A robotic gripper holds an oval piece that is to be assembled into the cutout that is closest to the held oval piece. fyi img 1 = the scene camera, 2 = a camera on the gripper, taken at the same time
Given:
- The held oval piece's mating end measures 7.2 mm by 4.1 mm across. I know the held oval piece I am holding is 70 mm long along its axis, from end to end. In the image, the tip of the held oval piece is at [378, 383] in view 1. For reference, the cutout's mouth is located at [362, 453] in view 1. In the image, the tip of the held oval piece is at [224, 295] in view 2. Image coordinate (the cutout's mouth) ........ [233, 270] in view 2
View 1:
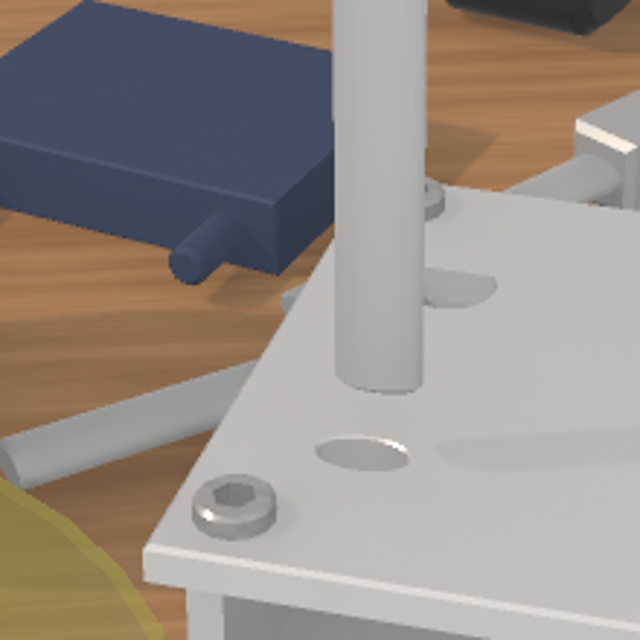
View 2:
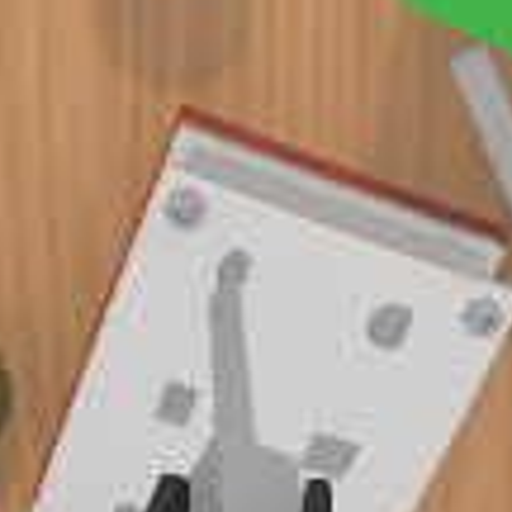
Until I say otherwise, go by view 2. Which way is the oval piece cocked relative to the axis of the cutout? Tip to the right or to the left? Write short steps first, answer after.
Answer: Tip at [224, 295]
50 mm back along its center line: [238, 479]
If it were straight, that would be at [199, 476]
The difference has a component of 39.5 px to the right
At about 8.67 px/mm, that's 39.5 / 8.67 = 4.6 mm
Its back end leans asin(4.6 / 50) = 5° that way, so its tip points to the left
So: Left
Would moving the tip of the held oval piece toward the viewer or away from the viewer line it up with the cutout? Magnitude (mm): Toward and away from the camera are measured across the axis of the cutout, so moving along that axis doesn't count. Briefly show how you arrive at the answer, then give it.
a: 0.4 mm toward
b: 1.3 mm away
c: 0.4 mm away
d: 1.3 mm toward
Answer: View 2: tip at [224, 295], cutout at [233, 270]
View 1: tip at [378, 383], cutout at [362, 453]
Let g be the gap along the axis, d the offset away from view 2's camera, and s the offset to the right in view 2
s ≈ -0.8 mm
In view 2 it looks 4.2 mm out along the axis: 0.42 g + 0.91 d = 4.2
In view 1 it looks 5.5 mm out along the axis: 0.83 g - 0.03 d + 0.56 s = 5.5
Solving: g = 7.2 mm, d = 1.3 mm
So: d
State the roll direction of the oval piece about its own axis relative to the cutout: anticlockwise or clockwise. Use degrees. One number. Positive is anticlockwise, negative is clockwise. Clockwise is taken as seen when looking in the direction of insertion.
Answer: -6
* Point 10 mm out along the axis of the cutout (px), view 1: [362, 347]
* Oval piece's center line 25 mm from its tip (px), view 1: [379, 85]
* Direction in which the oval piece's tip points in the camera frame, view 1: [-0.03, 0.92, 0.40]
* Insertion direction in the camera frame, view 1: [-0.04, 0.88, 0.48]
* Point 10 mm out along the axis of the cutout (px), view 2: [229, 296]
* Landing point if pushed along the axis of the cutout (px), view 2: [227, 276]
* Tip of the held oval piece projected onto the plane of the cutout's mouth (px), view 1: [378, 459]
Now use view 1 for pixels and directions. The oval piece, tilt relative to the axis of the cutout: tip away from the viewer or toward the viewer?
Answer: Toward
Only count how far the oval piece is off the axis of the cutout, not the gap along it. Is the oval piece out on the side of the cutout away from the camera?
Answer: No
